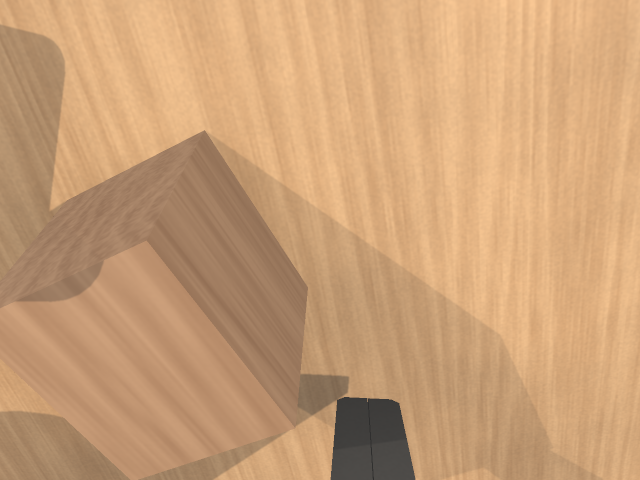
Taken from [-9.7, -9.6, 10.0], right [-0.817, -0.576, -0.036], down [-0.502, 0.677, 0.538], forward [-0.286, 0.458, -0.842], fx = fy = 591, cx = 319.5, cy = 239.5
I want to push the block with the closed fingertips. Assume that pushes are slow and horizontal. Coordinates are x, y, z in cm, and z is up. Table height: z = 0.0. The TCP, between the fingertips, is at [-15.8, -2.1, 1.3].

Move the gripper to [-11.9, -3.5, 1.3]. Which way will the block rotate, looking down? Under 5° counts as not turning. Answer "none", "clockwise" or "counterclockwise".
counterclockwise

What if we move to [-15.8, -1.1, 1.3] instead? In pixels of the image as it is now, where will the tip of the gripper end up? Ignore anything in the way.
[340, 429]
